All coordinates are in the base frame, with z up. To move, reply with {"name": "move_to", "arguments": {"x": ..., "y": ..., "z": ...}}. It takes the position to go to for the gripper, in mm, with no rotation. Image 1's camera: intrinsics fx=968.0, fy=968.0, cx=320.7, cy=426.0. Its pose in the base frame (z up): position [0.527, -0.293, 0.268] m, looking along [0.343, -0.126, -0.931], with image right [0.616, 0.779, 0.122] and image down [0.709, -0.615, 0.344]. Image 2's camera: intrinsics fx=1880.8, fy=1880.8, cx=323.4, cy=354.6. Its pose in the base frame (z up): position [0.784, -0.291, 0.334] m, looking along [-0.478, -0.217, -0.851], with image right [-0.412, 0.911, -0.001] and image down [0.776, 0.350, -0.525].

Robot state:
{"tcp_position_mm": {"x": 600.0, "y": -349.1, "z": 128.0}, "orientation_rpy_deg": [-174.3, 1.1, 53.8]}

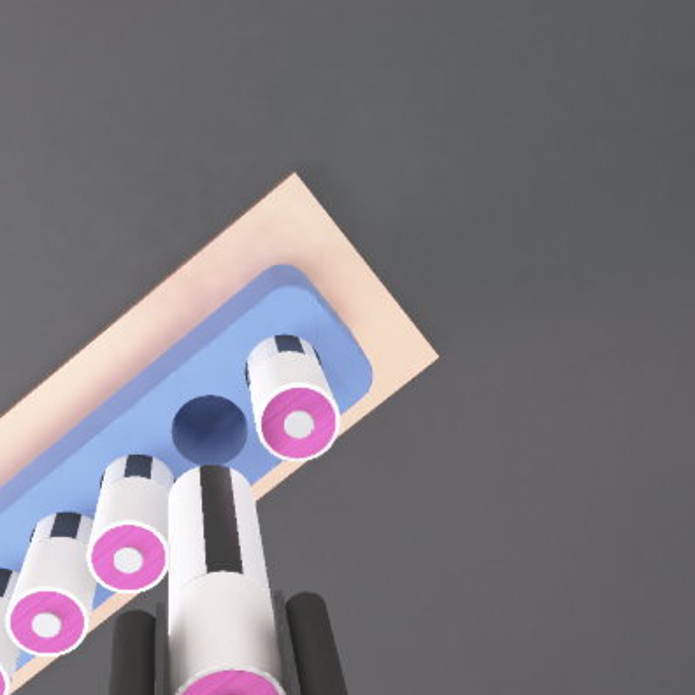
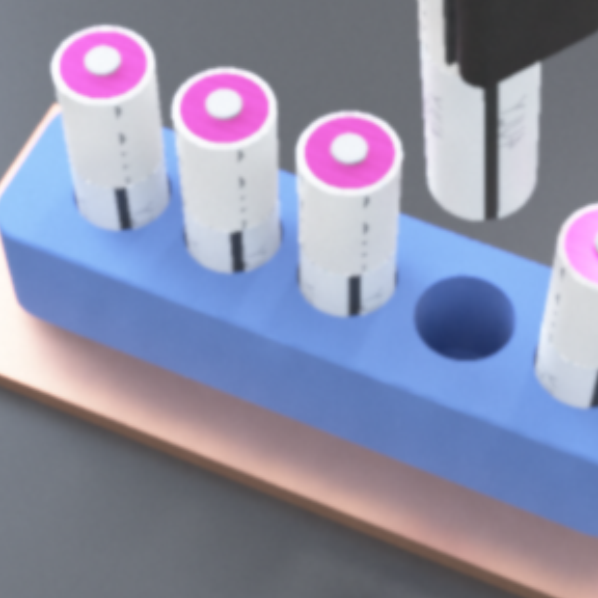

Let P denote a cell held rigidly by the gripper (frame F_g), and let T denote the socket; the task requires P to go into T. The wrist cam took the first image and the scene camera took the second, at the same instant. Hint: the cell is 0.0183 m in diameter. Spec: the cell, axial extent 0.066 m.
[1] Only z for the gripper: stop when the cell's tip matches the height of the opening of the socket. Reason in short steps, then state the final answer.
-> Now at {"x": 600.0, "y": -349.1, "z": 128.0}
Move by {"x": 0.0, "y": 0.0, "z": -44.0}
x: 600.0 + 0.0 = 600.0
y: -349.1 + 0.0 = -349.1
z: 128.0 - 44.0 = 84.0
Answer: {"name": "move_to", "arguments": {"x": 600.0, "y": -349.1, "z": 84.0}}
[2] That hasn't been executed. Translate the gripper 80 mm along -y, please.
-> {"name": "move_to", "arguments": {"x": 600.0, "y": -429.1, "z": 128.0}}
